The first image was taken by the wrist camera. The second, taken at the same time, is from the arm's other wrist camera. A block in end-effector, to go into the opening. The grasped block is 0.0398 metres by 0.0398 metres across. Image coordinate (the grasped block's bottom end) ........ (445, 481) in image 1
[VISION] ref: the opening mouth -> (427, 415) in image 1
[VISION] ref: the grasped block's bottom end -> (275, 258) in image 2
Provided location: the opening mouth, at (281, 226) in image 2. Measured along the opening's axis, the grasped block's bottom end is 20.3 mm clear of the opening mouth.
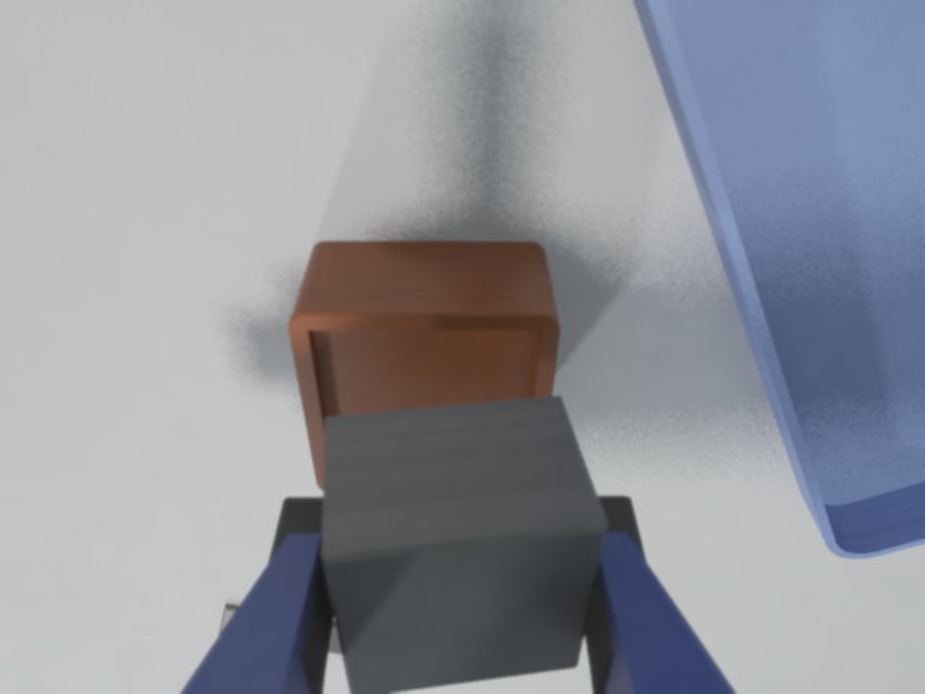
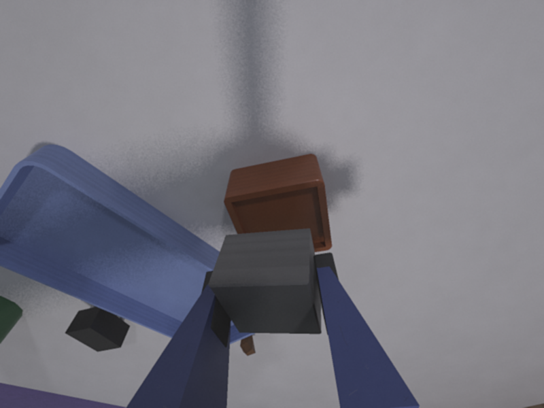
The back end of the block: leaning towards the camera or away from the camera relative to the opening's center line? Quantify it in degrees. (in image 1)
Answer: 0°
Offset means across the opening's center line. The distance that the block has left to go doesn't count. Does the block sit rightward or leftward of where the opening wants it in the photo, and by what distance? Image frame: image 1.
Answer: Rightward, 4.1 mm
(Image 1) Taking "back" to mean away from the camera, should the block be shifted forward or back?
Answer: back
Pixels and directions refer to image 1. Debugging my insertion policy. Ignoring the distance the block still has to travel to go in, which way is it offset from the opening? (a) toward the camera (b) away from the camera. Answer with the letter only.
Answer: a
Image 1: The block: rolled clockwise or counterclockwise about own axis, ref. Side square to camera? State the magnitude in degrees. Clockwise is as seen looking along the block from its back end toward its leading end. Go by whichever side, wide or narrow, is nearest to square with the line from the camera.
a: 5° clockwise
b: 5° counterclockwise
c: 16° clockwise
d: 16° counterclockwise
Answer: a
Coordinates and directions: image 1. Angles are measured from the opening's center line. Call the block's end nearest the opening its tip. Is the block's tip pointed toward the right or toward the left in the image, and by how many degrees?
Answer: Toward the left, 7°
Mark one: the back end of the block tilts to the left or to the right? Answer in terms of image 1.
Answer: right
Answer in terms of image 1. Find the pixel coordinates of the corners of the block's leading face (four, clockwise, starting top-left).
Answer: (330, 416), (554, 396), (539, 533), (352, 555)
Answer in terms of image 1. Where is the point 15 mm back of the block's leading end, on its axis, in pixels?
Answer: (456, 549)
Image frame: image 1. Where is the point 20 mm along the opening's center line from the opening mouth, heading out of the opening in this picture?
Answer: (423, 488)
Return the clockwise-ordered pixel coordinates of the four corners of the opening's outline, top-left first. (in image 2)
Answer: (230, 202), (317, 186), (325, 246), (253, 258)
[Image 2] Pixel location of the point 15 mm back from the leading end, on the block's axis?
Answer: (272, 284)
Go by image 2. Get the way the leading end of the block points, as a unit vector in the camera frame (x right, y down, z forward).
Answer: [0.12, -0.64, 0.76]
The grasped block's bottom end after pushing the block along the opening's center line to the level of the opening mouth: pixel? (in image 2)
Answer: (275, 230)
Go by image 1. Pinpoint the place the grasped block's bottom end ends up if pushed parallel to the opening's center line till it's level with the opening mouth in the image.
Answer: (447, 406)
